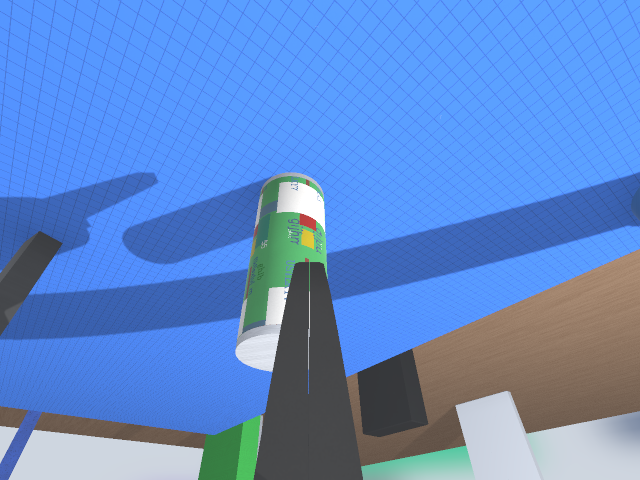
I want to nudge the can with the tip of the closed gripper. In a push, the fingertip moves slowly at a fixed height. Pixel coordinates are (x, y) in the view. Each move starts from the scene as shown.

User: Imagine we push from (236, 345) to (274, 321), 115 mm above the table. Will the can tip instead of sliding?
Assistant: Yes

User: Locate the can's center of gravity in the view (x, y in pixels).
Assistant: (288, 261)

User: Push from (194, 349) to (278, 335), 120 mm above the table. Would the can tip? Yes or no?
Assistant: Yes
